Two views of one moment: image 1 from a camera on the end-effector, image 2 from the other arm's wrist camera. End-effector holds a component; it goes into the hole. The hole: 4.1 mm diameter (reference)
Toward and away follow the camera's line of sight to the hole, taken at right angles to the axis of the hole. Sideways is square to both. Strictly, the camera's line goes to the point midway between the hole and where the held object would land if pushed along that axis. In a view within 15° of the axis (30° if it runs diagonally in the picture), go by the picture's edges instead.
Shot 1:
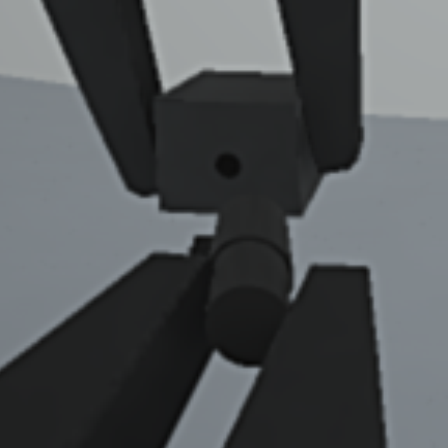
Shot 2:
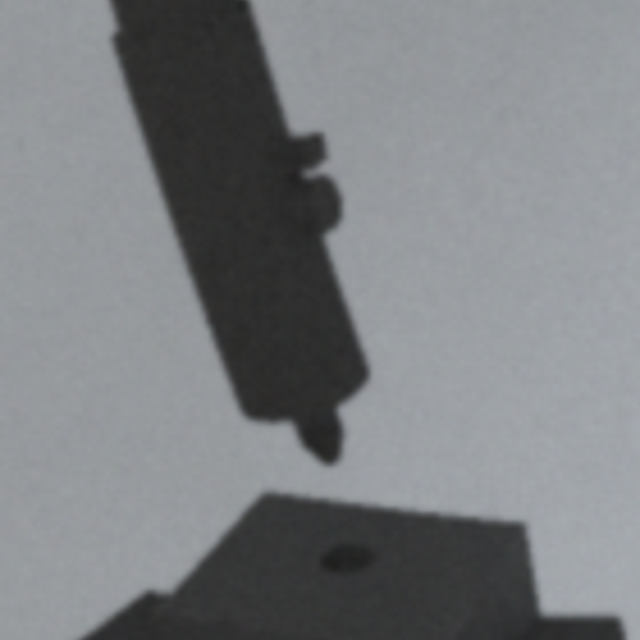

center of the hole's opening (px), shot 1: (228, 165)
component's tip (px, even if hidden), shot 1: (252, 220)
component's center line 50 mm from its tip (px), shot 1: (250, 306)
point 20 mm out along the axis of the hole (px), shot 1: (201, 194)
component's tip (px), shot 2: (331, 460)
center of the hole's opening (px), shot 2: (346, 559)
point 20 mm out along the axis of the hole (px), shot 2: (300, 316)
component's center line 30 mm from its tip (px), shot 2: (205, 99)
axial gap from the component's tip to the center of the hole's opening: 4 mm
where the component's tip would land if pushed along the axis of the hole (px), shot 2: (339, 502)
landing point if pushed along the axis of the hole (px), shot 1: (256, 214)

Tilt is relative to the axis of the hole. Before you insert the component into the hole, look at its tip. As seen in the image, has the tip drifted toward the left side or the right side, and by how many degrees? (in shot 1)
The left side, 9 degrees

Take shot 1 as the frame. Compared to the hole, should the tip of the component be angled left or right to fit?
Right.

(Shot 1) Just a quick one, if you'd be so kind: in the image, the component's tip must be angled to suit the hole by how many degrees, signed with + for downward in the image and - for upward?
-3°

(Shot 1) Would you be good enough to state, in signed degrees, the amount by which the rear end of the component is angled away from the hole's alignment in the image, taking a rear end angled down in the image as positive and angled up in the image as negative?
-3°

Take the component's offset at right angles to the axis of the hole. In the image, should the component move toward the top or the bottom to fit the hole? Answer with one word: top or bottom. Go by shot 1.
top

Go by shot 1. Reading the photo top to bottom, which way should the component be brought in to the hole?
Toward the top
